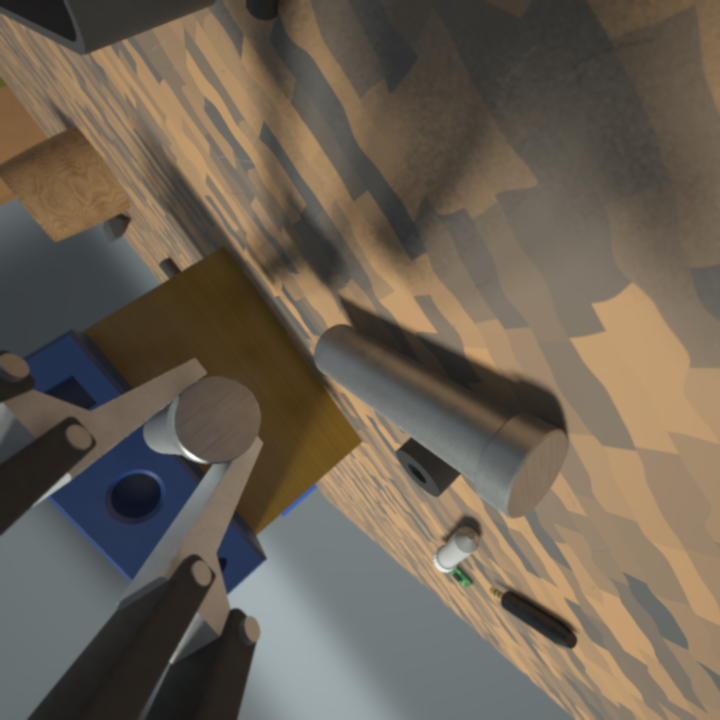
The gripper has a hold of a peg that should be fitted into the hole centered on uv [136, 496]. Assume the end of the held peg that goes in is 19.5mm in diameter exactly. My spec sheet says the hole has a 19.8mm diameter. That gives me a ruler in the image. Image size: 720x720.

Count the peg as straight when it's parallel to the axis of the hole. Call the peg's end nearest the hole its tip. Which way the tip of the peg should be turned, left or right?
It should be turned to the right.
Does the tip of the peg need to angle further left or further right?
Further right
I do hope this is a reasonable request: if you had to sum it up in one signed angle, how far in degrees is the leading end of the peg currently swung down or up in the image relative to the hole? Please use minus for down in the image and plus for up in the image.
-10°
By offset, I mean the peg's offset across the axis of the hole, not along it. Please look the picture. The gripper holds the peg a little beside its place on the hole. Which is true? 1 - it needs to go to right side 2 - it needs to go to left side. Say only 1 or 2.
2
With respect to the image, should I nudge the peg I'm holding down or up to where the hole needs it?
down
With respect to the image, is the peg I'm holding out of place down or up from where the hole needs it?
up
